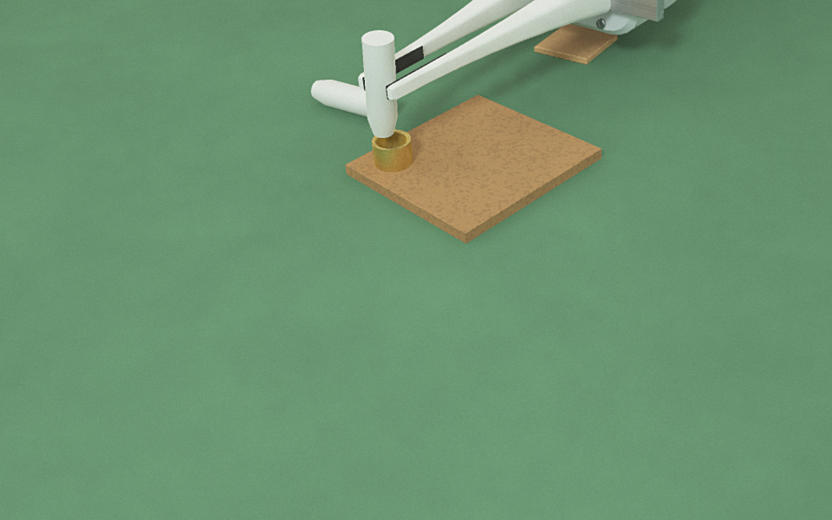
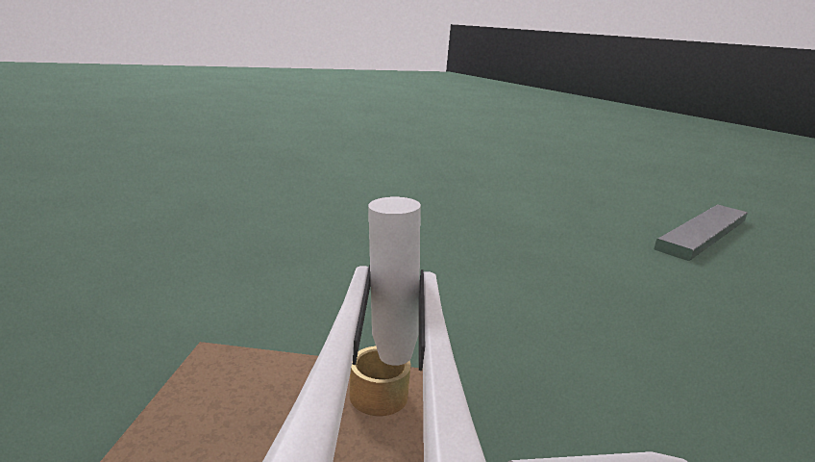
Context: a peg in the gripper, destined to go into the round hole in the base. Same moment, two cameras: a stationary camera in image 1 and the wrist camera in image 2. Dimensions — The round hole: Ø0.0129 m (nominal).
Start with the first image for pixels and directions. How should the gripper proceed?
Tilt the peg's tail end 3.0 degrees to the left and 2.9 degrees further from the camera, pivoting on its lower end. Move the peg 2.9 mm to the right and 2.6 mm nearer to the camera. Then slide it straight in.
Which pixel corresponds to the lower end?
[383, 132]
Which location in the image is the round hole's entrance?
[391, 139]
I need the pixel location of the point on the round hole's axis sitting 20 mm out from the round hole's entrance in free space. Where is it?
[386, 96]
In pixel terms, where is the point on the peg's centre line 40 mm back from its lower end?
[378, 44]
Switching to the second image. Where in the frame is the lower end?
[395, 355]
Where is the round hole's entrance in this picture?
[380, 363]
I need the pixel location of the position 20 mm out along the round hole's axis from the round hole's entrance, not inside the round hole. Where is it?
[385, 298]
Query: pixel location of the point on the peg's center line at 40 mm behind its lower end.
[394, 215]
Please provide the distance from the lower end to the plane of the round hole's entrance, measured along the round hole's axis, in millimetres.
2.5 mm
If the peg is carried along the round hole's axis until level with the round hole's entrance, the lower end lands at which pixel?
[395, 363]
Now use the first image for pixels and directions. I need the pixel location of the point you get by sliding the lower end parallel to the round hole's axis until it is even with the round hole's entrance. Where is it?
[384, 137]
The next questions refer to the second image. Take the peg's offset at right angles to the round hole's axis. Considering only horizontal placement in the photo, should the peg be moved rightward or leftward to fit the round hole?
It should be moved leftward.
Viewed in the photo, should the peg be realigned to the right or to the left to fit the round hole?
Left
